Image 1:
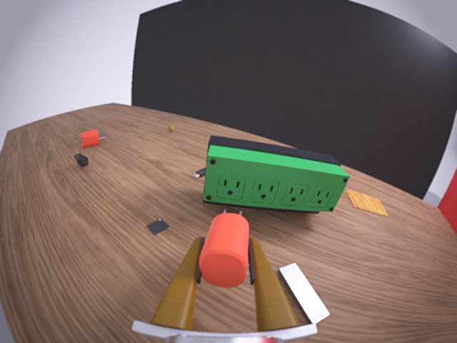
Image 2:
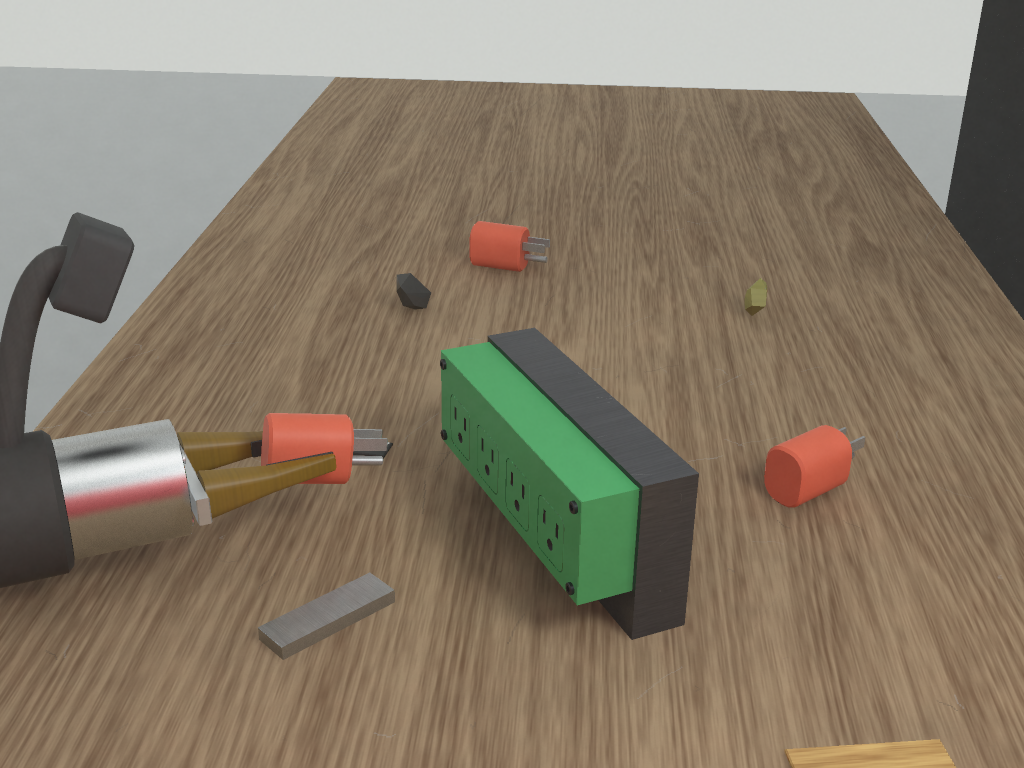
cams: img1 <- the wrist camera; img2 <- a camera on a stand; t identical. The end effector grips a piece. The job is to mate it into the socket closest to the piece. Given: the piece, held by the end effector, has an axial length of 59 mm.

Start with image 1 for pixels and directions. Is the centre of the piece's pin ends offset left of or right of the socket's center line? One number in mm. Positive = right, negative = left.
1.1
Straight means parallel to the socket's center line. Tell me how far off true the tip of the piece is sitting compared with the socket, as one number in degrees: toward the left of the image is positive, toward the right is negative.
-6°
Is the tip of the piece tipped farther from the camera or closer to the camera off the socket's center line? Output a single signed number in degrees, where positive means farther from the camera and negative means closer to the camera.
10
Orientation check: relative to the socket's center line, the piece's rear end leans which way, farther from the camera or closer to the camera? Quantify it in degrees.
closer, 10°
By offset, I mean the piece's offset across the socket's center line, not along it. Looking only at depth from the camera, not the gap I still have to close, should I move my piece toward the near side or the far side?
Toward the near side.
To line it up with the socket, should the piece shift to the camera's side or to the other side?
the camera's side
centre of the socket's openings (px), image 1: [230, 188]
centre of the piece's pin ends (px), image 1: [232, 218]
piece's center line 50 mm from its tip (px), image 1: [224, 261]
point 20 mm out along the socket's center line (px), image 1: [231, 199]
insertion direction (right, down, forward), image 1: [0.00, -0.47, 0.88]
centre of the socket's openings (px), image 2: [460, 427]
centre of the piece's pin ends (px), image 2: [383, 449]
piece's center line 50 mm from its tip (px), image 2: [283, 448]
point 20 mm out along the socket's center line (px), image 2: [423, 435]
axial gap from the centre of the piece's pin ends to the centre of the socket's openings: 42.0 mm
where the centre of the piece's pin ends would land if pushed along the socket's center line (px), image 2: [461, 434]
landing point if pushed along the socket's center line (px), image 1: [232, 190]
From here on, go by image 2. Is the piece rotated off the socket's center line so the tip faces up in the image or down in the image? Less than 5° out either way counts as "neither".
down
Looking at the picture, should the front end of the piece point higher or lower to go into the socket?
higher
